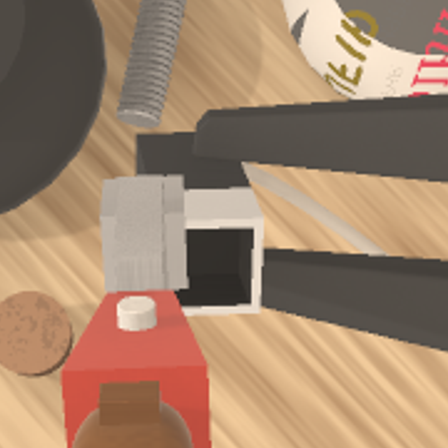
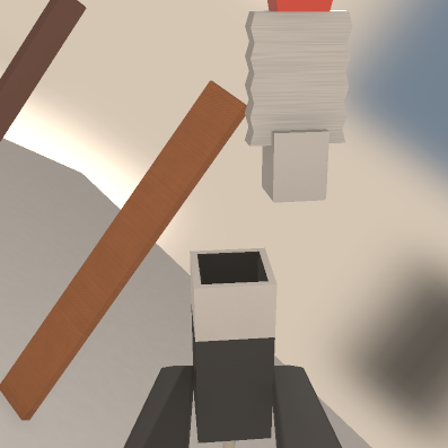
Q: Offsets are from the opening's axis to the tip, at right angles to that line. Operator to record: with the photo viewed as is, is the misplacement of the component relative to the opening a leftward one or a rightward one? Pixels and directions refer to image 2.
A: Rightward
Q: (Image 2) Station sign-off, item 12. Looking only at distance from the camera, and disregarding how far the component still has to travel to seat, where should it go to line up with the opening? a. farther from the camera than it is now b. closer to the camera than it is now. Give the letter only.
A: b
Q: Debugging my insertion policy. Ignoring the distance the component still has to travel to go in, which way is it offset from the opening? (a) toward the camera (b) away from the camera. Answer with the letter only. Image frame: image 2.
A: b
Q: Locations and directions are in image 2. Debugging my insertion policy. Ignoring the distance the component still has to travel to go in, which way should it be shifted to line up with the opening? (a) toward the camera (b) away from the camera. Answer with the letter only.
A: a
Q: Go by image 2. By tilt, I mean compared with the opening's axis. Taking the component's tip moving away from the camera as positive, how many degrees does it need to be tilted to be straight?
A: 6°
